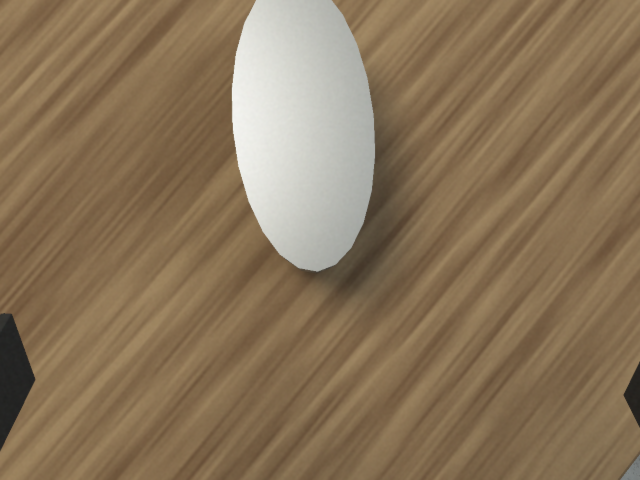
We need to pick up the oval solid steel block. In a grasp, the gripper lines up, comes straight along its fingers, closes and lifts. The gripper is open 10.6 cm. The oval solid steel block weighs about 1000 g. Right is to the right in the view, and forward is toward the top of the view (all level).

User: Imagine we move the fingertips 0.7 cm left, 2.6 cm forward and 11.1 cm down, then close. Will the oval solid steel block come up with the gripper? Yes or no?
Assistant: No
